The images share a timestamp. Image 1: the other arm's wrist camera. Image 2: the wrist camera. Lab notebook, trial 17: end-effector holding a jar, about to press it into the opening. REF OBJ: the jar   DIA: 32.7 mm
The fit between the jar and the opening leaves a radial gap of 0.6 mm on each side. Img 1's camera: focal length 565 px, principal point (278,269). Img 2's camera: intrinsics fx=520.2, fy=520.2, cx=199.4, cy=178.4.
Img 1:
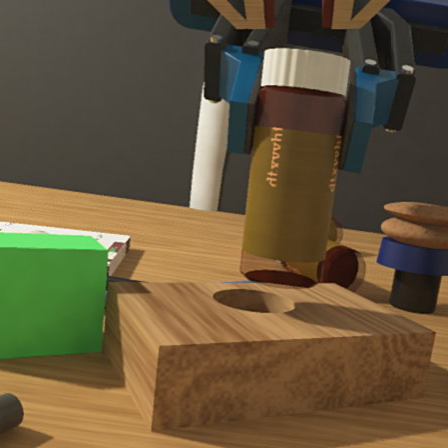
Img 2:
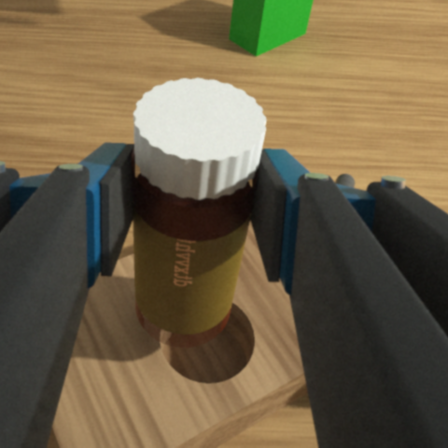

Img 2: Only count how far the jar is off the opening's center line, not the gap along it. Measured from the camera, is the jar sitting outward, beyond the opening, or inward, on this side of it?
Outward
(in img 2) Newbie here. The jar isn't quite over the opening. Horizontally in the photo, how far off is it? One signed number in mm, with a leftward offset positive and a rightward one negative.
+9.7 mm
